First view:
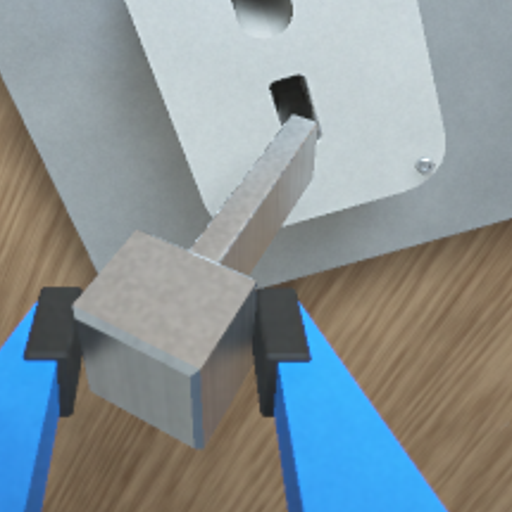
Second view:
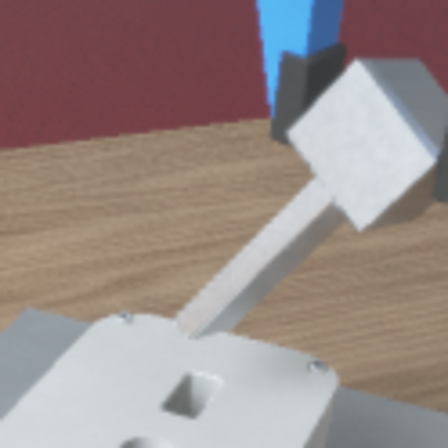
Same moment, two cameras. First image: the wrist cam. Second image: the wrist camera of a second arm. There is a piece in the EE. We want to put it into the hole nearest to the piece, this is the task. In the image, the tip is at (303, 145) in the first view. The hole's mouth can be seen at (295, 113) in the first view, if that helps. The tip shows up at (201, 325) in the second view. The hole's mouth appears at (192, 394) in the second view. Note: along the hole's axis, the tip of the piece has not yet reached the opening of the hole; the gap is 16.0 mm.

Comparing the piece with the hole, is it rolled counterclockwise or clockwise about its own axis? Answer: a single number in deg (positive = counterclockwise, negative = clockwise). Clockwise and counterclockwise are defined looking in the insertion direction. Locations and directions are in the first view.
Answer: -20
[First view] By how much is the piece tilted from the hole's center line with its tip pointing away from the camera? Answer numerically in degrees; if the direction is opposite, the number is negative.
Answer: -1
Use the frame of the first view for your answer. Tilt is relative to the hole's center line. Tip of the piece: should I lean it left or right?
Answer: Left.
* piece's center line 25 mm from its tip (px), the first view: (242, 232)
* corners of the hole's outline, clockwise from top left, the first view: (267, 84), (302, 73), (322, 140), (288, 150)
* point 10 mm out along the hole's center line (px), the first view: (303, 136)
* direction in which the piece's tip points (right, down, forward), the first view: [0.50, -0.55, 0.67]
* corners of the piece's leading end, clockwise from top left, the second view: (174, 321), (214, 311), (226, 329), (187, 340)
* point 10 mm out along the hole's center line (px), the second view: (197, 349)
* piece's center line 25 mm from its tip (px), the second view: (291, 238)
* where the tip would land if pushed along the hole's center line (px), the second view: (192, 398)
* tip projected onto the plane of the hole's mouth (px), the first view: (291, 107)
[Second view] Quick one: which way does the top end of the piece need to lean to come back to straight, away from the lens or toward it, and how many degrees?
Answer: Away from the lens, 10°
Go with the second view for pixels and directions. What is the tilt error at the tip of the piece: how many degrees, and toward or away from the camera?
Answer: 10° away from the camera
